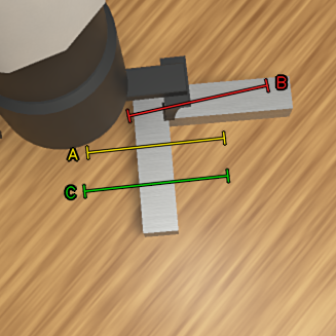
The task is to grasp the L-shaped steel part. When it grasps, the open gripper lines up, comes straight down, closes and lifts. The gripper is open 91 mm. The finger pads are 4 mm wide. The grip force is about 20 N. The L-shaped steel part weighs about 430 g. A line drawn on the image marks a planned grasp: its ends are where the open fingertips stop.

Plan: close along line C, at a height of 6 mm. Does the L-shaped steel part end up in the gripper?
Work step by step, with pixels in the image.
Open fingertips: (84, 191) and (227, 175)
Way in: clear.
The fingers overlap it by 9 mm from their tips.
Width at the pads: 21 mm
Once gripped, the pads press on it head-on.
Weight: about 430 g
Center of mass: (189, 134), 39 mm horizontally from the middle of where it's gripped
The pads can hold that.
Answer: Yes.
